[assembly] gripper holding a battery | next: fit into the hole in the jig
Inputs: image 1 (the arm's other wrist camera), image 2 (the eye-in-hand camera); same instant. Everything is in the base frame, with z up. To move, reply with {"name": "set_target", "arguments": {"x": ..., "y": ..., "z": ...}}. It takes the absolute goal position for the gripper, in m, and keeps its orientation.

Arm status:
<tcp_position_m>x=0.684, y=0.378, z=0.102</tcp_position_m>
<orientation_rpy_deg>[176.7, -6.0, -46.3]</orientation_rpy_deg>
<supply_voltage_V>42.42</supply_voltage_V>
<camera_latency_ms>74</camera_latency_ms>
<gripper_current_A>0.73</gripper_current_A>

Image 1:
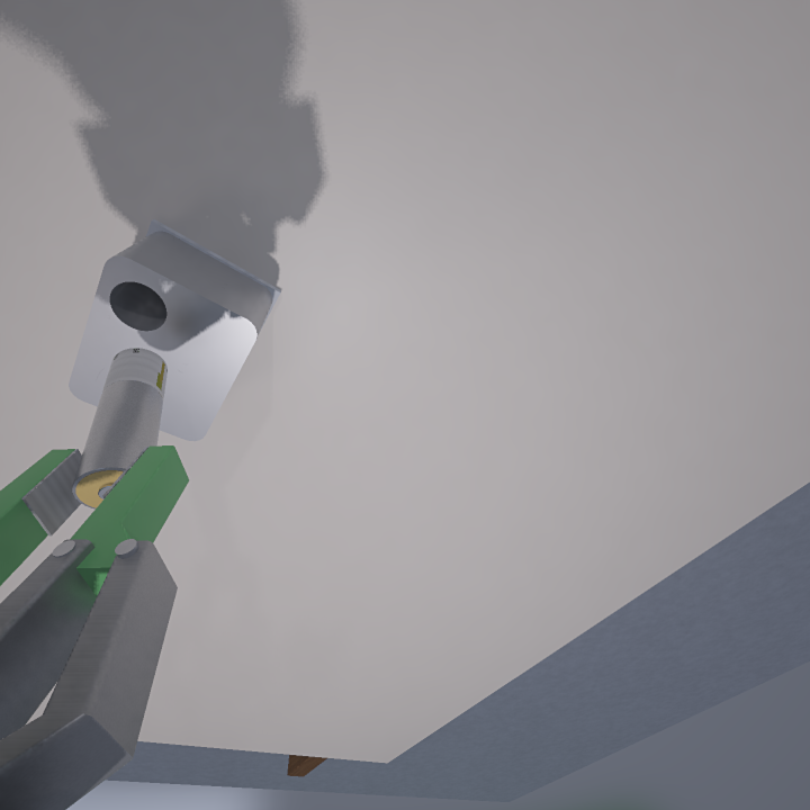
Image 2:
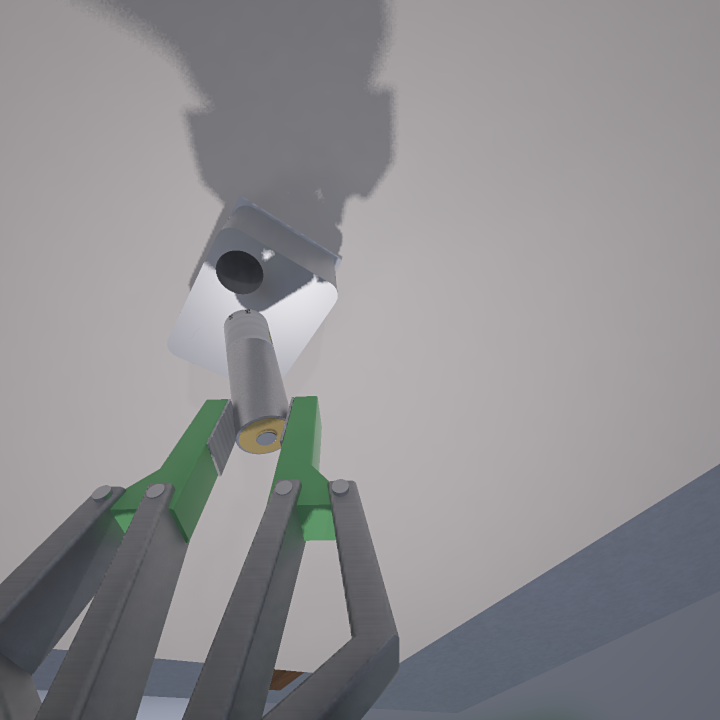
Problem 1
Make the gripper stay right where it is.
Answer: {"name": "set_target", "arguments": {"x": 0.684, "y": 0.378, "z": 0.102}}
